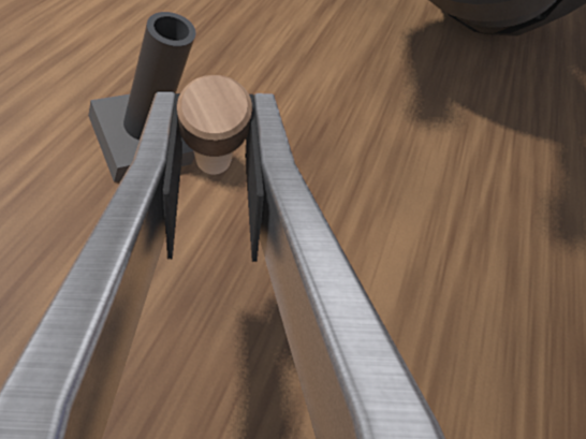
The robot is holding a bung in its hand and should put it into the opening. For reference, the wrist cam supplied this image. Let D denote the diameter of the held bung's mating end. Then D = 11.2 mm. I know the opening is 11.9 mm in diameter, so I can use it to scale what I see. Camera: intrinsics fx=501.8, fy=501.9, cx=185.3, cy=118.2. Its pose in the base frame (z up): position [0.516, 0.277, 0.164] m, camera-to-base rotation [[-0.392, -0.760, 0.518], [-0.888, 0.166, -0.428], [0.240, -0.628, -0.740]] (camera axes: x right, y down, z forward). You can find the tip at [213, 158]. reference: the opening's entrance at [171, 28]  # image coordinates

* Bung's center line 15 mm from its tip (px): [213, 132]
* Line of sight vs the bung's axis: 23 degrees
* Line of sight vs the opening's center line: 51 degrees
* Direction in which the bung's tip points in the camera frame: [0.04, 0.47, 0.88]
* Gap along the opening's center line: 2.6 mm
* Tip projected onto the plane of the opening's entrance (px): [210, 163]
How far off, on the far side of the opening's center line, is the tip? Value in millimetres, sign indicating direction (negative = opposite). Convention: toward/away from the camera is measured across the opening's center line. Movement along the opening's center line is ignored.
-47.1
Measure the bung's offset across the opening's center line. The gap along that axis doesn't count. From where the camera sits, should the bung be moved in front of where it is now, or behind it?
behind
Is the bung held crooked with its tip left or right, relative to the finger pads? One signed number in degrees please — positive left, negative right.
0
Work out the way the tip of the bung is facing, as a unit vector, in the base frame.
[0.08, -0.34, -0.94]
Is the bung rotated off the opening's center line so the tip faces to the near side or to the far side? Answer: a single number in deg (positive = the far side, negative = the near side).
16
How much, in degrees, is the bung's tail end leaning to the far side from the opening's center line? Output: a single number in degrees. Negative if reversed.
-16
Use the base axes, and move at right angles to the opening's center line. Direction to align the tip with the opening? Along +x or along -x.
+x
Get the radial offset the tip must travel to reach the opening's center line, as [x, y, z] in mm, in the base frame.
[51.9, -10.3, 0.0]
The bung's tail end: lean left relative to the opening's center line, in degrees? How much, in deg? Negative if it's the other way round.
12
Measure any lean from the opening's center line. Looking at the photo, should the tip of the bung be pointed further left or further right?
It should be pointed further left.
